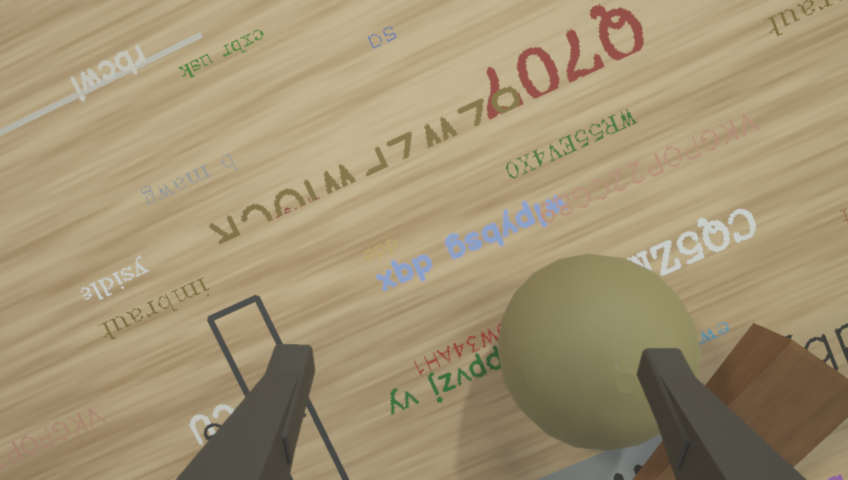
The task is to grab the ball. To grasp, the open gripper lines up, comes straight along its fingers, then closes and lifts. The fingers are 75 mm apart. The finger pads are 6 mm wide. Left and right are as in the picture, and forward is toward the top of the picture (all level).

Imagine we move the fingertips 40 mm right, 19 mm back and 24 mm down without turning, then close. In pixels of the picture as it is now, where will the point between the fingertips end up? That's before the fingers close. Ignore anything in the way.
(614, 399)

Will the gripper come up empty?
Yes
